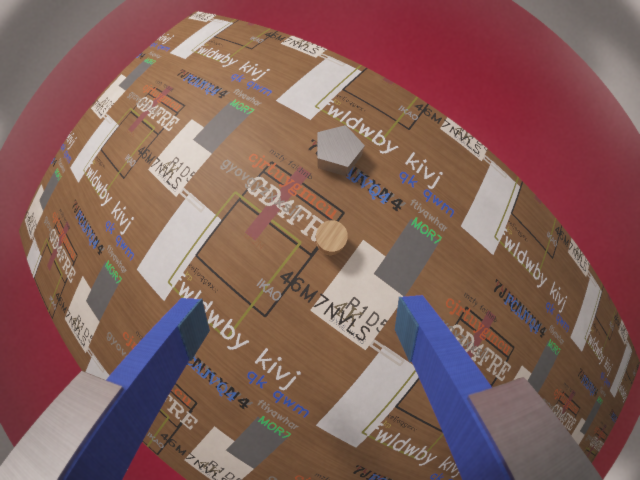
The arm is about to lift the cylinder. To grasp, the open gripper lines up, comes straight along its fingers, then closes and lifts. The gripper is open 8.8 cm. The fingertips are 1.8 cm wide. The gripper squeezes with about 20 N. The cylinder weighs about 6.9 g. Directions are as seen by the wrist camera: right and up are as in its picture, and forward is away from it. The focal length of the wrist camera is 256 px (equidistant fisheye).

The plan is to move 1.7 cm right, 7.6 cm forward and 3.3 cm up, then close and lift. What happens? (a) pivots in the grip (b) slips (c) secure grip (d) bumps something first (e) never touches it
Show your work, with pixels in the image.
Open fingertips: (270, 243) and (390, 240)
Their height above the table: 3.6 cm
Way in: clear.
Between the pads: nothing. They close 0.8 cm short of it.
Answer: e
